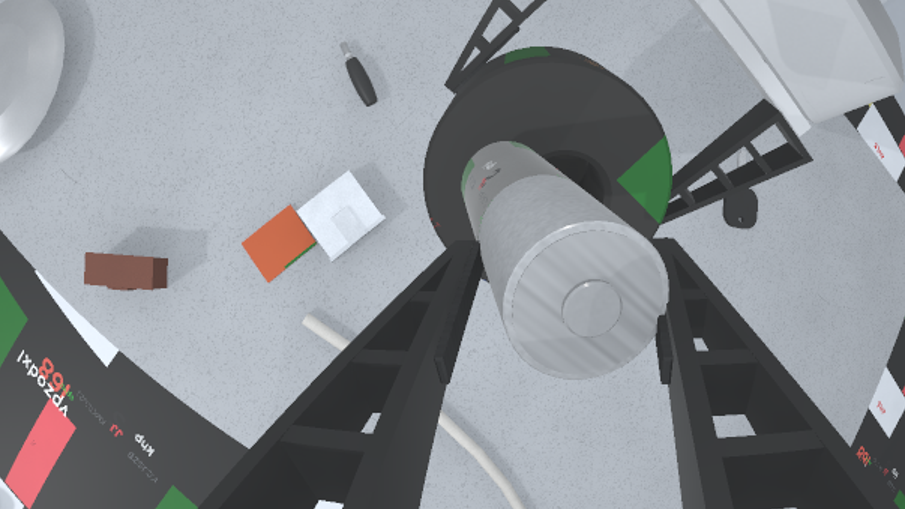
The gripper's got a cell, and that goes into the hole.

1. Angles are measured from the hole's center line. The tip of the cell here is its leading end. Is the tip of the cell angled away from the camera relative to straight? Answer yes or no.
yes
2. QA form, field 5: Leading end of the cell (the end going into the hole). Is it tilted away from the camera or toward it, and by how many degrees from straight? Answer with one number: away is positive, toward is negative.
5°
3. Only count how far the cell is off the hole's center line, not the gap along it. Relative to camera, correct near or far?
Far
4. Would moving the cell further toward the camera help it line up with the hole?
No
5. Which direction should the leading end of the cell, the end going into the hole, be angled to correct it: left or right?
right
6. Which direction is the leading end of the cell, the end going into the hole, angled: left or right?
left
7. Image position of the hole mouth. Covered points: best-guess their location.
(564, 196)
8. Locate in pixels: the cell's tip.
(504, 184)
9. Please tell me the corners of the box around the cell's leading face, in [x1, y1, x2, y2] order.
[461, 141, 547, 226]
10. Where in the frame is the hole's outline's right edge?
(605, 191)
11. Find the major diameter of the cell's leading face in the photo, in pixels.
87 px
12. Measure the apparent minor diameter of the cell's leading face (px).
83 px
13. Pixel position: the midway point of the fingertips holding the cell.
(563, 251)
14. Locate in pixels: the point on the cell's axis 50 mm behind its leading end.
(551, 252)
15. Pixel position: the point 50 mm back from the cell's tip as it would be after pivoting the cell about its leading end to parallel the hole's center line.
(503, 288)
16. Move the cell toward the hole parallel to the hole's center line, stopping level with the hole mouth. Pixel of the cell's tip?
(505, 168)
